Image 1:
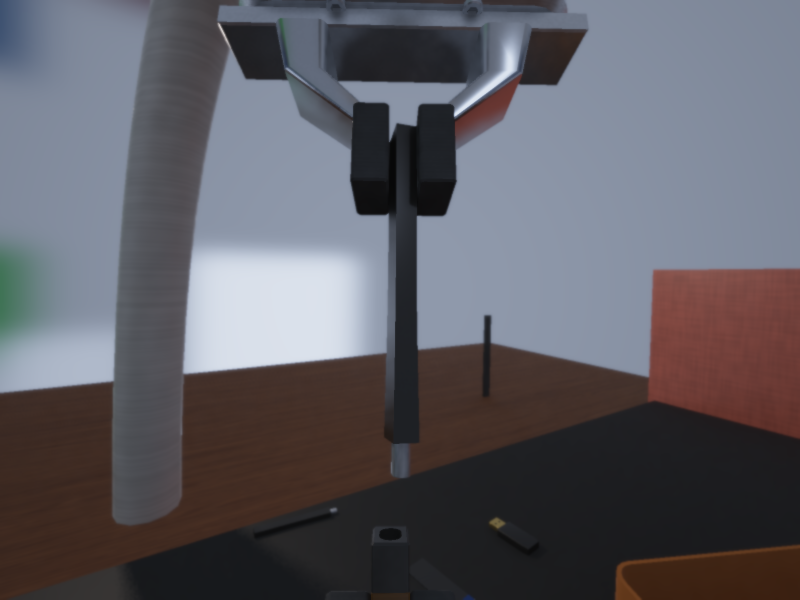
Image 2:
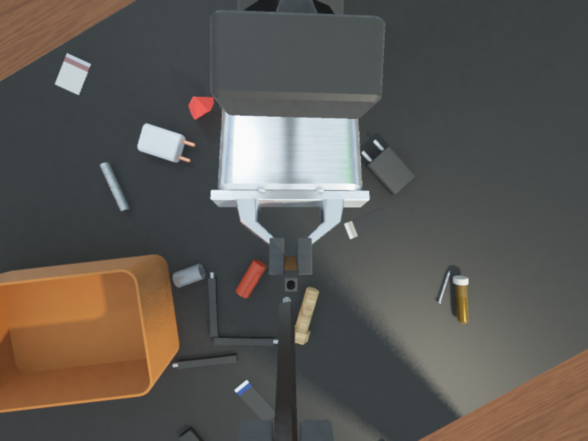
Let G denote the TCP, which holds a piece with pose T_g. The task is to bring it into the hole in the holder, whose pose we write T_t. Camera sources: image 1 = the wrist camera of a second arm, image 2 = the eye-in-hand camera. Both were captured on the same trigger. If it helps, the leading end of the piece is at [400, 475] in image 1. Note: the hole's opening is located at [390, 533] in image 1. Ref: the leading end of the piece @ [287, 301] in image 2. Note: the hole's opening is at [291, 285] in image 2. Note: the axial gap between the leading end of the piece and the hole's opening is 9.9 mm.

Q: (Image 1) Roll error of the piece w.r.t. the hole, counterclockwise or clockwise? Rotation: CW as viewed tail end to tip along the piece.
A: Counterclockwise
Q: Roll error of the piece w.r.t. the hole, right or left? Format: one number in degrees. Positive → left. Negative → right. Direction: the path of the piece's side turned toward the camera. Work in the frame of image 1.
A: -13
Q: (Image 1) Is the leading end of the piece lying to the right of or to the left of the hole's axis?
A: Right
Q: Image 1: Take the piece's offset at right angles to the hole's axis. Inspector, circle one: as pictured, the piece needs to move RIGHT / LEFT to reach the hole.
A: Left
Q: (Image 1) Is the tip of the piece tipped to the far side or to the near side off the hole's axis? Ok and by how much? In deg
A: Near side, 1°
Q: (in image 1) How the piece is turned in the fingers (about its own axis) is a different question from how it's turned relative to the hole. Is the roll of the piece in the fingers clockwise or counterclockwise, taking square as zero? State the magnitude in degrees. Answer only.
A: Counterclockwise, 13°
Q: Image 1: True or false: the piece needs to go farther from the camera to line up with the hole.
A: False
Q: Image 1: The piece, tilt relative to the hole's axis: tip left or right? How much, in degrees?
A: Left, 1°
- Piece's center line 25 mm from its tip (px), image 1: [401, 352]
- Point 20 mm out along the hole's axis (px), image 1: [390, 424]
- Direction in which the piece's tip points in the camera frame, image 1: [-0.01, 0.97, -0.24]
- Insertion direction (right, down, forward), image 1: [0.00, 0.97, -0.23]
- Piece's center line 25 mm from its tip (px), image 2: [286, 341]
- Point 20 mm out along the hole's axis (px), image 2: [291, 310]
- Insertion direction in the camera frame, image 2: [-0.02, -0.32, 0.95]
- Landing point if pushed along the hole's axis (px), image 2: [286, 289]
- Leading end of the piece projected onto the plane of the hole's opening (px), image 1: [400, 528]
